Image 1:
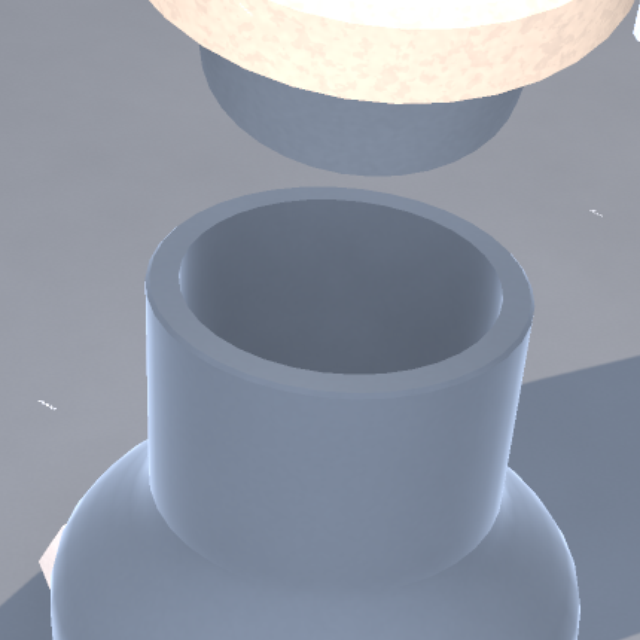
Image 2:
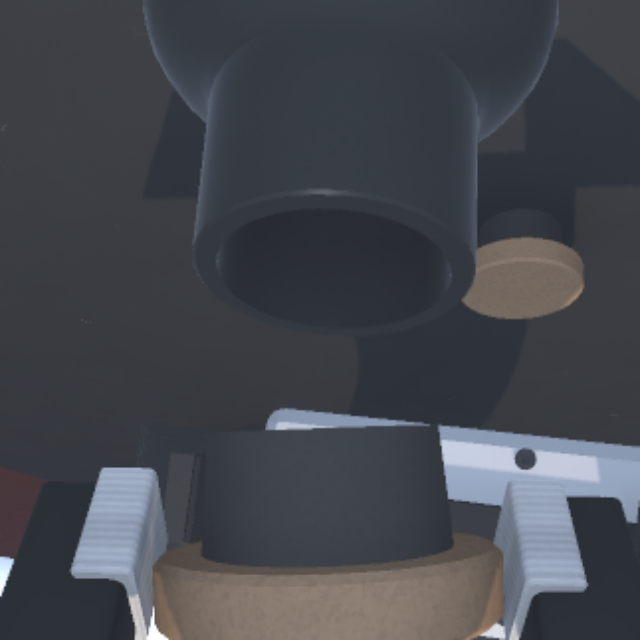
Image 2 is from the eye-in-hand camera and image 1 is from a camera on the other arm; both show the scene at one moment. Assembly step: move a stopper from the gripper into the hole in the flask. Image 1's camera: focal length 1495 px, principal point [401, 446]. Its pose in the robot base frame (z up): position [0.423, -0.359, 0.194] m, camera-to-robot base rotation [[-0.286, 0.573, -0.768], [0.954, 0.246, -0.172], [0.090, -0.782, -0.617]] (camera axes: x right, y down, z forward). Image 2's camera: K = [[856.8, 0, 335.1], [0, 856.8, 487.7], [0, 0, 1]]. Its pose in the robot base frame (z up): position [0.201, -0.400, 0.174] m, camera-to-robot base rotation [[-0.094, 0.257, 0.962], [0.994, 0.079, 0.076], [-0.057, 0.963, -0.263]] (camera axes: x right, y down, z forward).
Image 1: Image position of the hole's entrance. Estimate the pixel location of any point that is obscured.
[342, 279]

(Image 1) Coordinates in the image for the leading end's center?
[363, 54]

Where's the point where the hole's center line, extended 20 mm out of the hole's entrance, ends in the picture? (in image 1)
[357, 88]

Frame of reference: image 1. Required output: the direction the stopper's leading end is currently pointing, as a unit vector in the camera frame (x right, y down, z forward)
[-0.11, 0.53, 0.84]

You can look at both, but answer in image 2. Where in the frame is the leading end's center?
[323, 428]

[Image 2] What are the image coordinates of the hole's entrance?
[333, 276]

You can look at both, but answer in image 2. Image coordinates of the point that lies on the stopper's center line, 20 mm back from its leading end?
[329, 586]

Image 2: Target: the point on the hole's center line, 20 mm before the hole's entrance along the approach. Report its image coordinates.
[324, 416]

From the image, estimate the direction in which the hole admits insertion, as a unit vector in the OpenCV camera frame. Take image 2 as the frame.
[0.06, -0.96, 0.26]

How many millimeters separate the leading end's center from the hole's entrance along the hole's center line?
22.4 mm

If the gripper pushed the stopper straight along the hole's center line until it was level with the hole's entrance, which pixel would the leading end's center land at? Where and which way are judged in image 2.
[333, 268]

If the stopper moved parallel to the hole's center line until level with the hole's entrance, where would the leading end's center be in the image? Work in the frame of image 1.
[346, 269]

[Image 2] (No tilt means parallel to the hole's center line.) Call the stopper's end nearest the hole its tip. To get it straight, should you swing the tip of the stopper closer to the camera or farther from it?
farther

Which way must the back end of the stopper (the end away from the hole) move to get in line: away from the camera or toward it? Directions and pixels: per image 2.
Toward it

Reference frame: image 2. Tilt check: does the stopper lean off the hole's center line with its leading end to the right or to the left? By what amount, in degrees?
left, 6°

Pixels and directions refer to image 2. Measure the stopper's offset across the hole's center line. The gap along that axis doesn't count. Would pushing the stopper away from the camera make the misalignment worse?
No

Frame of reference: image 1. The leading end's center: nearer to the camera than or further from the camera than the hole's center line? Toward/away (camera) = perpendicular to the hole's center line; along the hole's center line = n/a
further

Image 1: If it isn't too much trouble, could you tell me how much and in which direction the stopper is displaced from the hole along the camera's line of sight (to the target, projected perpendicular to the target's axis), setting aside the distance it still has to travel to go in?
1.9 mm away from the camera
